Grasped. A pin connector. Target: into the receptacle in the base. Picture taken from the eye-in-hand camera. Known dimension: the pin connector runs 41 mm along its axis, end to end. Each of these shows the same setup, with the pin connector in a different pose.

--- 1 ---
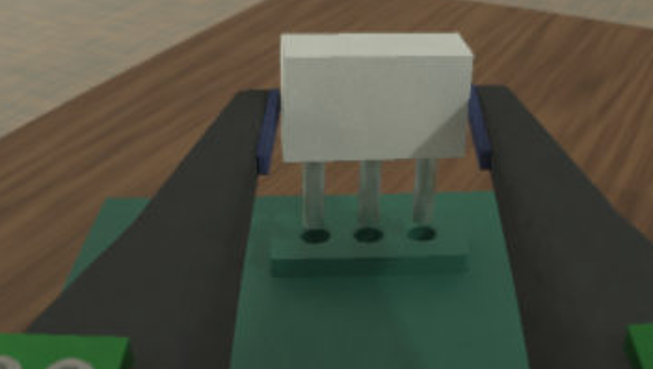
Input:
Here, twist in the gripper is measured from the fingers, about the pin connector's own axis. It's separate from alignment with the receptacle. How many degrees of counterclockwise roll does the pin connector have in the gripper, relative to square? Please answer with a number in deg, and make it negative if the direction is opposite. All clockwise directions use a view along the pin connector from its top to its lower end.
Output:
+7
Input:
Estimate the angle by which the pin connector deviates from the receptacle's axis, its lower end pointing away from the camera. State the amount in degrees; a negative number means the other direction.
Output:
-1
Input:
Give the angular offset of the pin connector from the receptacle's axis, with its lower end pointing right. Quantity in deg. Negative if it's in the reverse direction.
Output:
-3
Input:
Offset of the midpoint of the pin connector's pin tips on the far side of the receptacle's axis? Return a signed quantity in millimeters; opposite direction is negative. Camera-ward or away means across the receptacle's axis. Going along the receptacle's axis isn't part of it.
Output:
-5.0
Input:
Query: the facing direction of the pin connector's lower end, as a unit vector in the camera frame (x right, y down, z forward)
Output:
[-0.05, 0.91, 0.42]

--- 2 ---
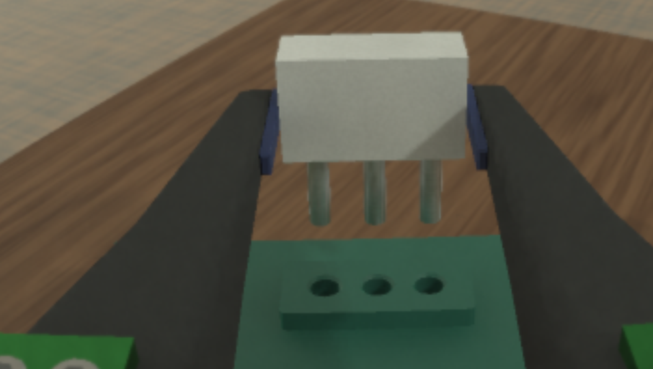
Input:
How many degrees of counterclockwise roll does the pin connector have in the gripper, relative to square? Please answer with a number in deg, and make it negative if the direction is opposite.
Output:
0
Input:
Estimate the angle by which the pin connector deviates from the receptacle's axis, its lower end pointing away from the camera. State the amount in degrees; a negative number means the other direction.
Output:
0
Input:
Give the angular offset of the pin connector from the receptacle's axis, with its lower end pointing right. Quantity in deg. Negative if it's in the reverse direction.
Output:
0
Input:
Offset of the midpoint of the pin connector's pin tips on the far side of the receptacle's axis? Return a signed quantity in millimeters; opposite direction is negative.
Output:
0.0
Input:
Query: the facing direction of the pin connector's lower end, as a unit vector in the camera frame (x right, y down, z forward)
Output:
[0.01, 0.89, 0.46]
